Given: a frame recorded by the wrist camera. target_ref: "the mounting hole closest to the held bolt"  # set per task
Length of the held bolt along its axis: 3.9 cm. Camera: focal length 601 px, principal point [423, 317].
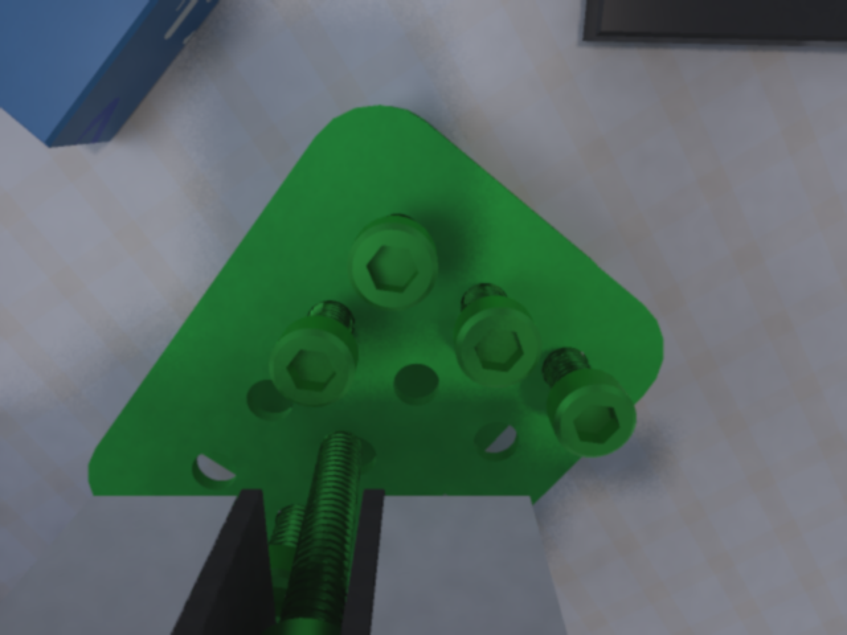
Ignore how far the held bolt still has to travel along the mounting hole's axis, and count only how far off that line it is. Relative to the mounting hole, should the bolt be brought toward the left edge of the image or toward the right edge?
It should be brought toward the right edge.

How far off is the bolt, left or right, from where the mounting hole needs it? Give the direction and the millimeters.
2 mm left

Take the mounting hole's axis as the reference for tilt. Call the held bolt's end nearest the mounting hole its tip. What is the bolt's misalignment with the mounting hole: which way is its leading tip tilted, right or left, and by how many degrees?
Left, 2 degrees

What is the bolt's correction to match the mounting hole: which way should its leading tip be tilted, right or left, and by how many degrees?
Right, 2 degrees

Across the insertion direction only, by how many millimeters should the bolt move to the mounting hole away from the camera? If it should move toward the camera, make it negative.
+2 mm

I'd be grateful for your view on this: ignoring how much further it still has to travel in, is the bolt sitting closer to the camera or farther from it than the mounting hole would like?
closer

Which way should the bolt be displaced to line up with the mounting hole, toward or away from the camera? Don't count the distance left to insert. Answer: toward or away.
away
